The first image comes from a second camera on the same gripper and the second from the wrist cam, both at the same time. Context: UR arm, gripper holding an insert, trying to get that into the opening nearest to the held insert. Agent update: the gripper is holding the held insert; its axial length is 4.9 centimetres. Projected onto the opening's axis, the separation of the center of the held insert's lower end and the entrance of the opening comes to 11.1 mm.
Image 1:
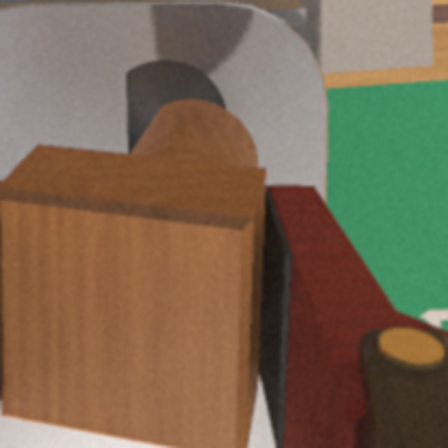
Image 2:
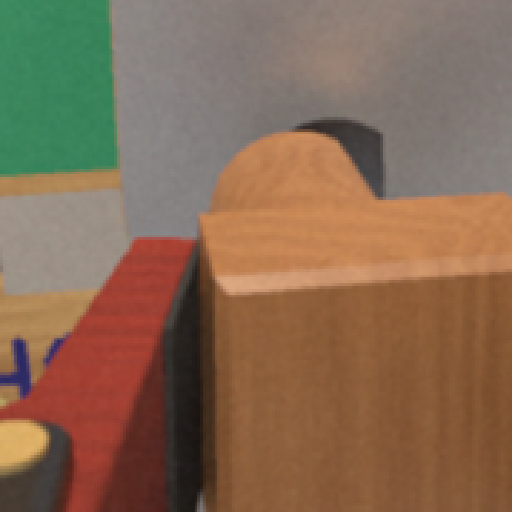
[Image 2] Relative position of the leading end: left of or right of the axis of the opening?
left
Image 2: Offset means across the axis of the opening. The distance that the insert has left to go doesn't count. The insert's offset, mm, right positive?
-4.9 mm
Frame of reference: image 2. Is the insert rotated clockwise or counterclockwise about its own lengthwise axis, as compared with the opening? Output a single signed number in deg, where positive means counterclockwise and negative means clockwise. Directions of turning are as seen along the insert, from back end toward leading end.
-2
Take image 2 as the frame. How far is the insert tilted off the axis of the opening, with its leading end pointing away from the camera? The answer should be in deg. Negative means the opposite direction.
+2
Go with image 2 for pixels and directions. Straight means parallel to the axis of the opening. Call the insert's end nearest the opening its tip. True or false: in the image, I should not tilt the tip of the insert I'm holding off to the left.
True
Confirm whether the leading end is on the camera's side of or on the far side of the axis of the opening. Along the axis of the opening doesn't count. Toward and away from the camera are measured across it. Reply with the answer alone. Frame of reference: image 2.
camera's side
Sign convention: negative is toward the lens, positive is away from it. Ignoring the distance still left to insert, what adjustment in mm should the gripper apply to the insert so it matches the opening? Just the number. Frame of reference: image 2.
1.9
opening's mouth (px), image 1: [164, 120]
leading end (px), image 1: [195, 159]
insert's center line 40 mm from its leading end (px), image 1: [136, 287]
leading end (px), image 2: [292, 211]
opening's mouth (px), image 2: [334, 198]
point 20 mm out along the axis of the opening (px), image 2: [327, 264]
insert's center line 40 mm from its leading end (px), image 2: [368, 379]
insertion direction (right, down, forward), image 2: [0.04, -0.17, 0.98]
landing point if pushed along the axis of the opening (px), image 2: [298, 179]
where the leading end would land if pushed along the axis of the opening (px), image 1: [191, 135]
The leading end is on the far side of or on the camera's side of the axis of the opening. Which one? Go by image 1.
far side
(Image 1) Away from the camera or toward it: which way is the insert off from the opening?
away
